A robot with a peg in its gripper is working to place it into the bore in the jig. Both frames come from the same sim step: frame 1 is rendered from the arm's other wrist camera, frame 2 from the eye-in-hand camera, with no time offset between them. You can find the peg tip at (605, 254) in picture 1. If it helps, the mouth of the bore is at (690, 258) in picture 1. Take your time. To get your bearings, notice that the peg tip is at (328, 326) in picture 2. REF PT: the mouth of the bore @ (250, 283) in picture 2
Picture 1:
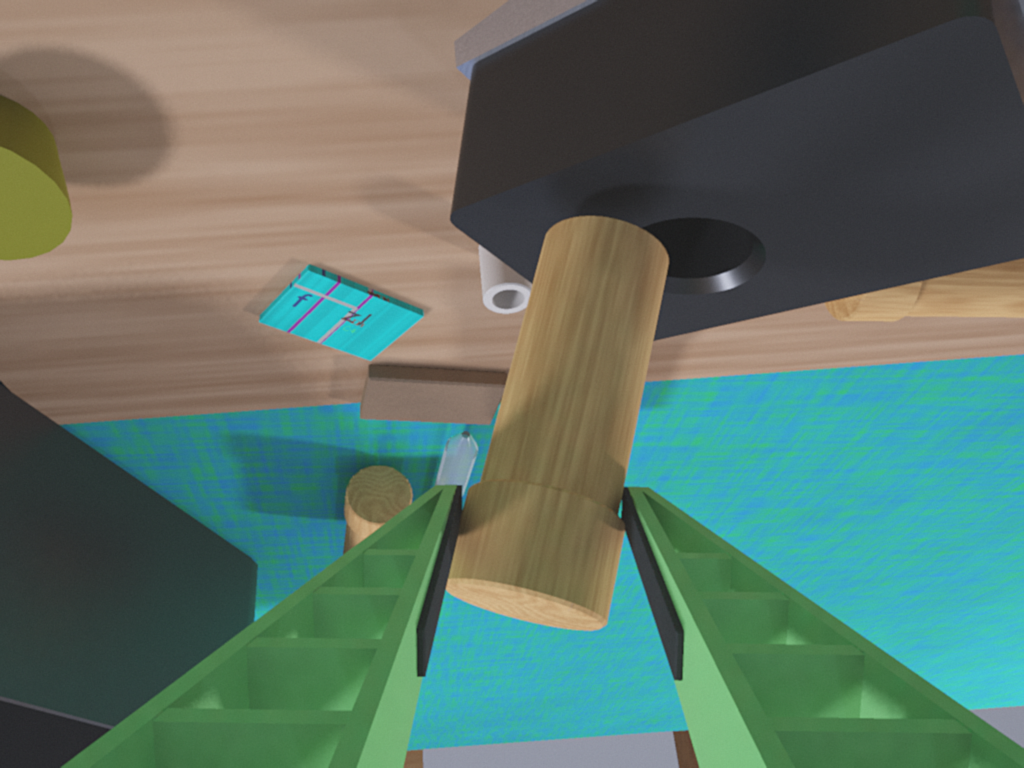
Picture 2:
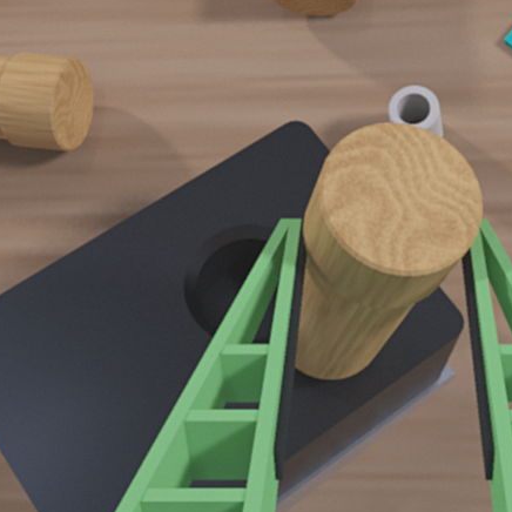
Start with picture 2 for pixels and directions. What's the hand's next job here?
Swing the peg's rear end 8° left, pivoting on its tip. Move the peg 13.8 mm left and 10.2 mm farther from the camera. Then guide it straight in.
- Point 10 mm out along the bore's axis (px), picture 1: (689, 313)
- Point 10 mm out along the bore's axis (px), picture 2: (248, 262)
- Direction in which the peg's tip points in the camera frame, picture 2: [-0.22, 0.40, 0.89]
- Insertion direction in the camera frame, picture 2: [-0.08, 0.42, 0.90]
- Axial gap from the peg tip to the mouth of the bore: 6.3 mm
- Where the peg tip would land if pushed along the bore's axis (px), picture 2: (327, 337)
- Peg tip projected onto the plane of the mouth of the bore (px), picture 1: (608, 218)
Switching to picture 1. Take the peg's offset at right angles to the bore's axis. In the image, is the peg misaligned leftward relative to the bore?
Yes
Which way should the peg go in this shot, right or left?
It should go right.
